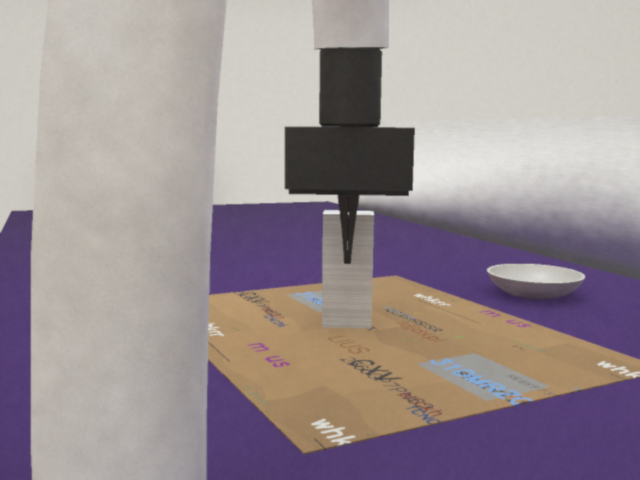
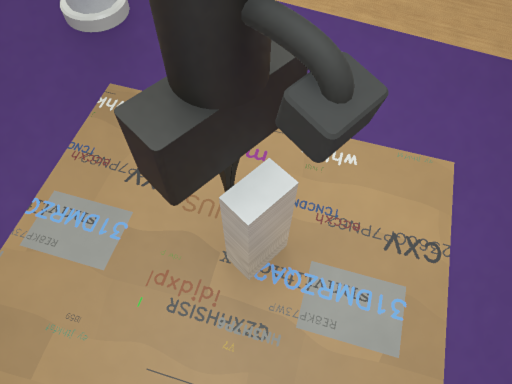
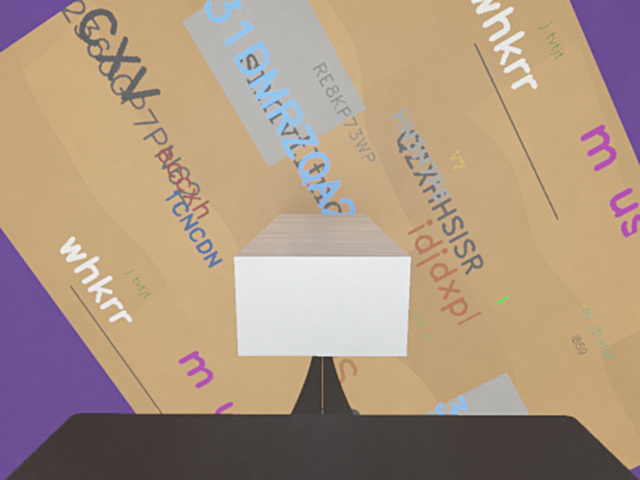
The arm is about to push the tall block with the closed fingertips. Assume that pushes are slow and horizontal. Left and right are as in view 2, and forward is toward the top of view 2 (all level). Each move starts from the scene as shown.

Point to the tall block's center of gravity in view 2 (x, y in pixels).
(258, 225)

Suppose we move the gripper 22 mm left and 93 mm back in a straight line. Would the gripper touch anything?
Yes.

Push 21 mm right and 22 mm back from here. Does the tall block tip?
Yes

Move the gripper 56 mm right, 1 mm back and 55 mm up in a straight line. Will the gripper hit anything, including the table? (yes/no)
yes

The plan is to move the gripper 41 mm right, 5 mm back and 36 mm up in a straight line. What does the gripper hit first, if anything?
The tall block
